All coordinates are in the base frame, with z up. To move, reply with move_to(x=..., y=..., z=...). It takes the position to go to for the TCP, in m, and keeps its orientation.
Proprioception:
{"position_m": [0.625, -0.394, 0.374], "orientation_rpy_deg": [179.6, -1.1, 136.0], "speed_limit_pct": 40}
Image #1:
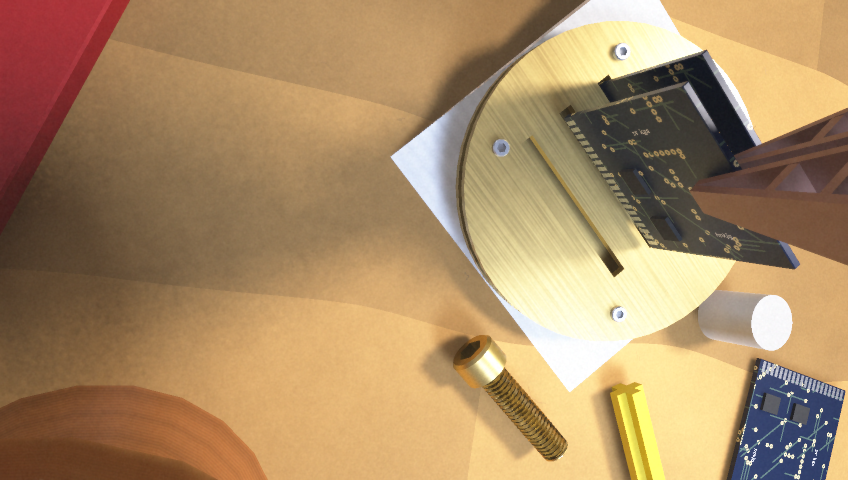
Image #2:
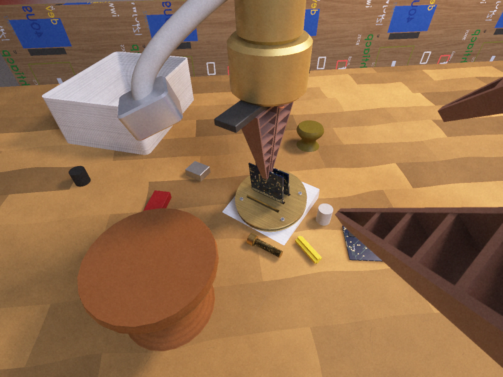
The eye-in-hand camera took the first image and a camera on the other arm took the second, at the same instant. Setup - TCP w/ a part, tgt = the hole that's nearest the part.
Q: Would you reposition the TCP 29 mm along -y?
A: move_to(x=0.625, y=-0.423, z=0.374)
